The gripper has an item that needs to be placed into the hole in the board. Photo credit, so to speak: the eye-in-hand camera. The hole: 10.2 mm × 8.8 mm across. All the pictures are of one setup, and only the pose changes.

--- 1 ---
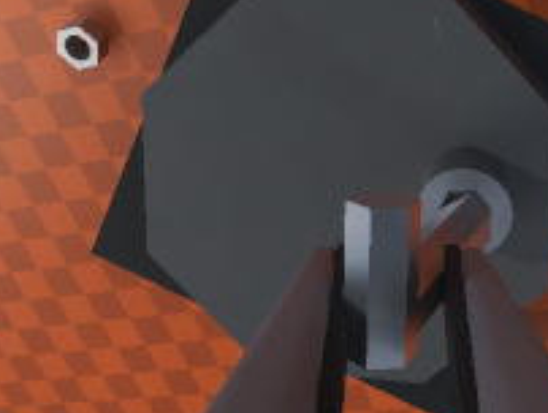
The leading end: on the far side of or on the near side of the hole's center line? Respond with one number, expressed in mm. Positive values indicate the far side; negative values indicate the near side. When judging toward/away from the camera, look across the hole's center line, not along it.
-2.5

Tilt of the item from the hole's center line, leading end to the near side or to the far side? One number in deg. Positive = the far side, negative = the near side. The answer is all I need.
5

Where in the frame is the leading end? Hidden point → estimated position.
[468, 221]

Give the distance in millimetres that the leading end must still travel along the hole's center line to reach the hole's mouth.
9.3 mm

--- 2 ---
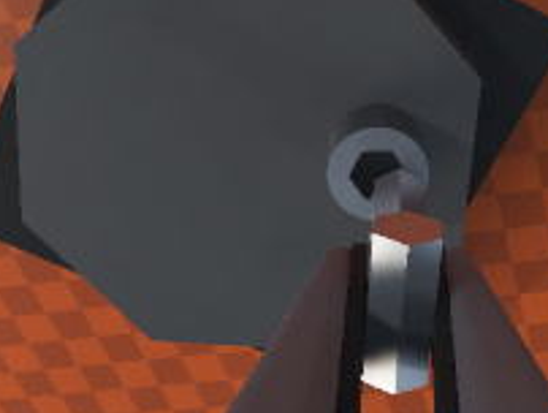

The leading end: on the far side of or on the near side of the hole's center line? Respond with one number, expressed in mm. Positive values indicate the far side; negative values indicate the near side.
3.4

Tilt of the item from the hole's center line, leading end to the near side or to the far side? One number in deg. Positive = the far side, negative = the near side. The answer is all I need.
0

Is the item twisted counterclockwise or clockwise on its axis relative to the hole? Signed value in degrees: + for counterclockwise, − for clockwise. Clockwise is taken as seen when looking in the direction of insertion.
23

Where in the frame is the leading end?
[398, 192]

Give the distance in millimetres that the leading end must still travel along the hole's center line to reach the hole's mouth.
0.3 mm

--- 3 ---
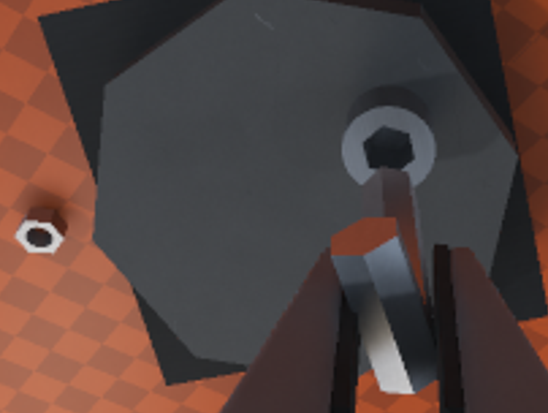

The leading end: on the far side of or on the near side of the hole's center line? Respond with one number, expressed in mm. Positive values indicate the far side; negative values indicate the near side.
1.5

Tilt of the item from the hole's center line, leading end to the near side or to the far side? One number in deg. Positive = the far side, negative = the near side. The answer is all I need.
-1

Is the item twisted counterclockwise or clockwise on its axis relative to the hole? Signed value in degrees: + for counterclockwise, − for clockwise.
5

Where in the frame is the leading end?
[389, 189]

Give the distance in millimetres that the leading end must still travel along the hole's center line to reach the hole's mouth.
14.1 mm

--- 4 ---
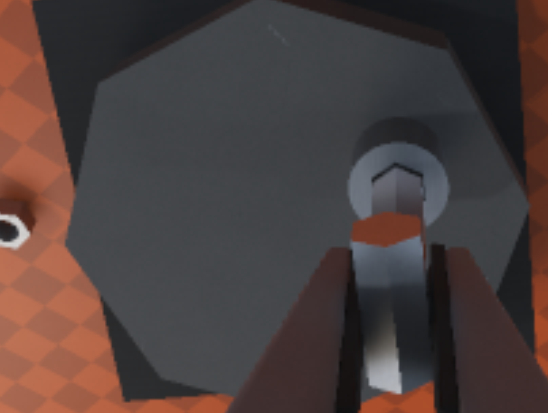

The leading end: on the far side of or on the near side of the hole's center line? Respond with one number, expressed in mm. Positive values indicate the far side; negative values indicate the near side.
0.0

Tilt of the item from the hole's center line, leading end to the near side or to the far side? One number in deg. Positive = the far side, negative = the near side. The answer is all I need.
0

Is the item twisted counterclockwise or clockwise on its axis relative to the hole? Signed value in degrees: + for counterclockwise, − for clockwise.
0

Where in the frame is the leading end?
[398, 191]

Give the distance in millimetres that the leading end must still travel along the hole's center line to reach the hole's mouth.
0.8 mm

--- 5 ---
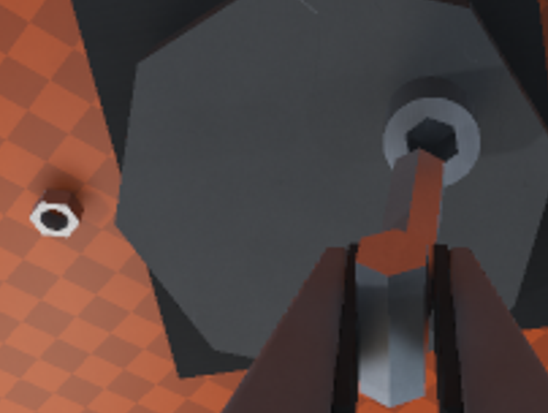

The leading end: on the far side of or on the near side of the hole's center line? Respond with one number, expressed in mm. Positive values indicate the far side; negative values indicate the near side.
1.3

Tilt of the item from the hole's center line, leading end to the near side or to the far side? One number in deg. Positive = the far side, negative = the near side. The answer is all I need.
-8

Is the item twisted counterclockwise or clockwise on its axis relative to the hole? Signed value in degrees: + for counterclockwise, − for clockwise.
-10

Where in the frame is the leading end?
[419, 170]

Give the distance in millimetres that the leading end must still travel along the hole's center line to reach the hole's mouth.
9.2 mm

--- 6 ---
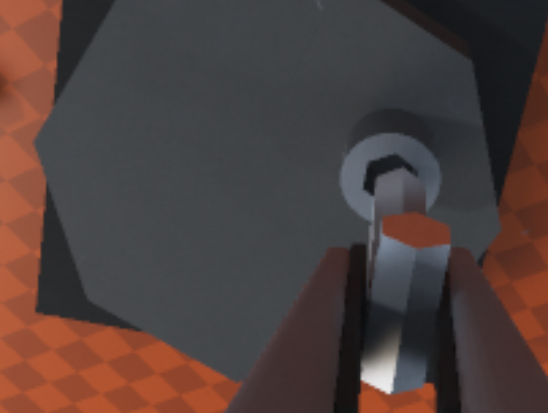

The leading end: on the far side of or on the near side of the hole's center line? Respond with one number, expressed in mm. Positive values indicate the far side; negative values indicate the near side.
1.3

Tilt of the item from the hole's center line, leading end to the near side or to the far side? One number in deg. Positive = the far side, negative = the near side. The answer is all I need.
0

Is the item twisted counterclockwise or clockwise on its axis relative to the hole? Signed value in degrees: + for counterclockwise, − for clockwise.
3

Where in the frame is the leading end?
[398, 191]

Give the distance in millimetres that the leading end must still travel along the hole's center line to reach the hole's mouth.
1.8 mm
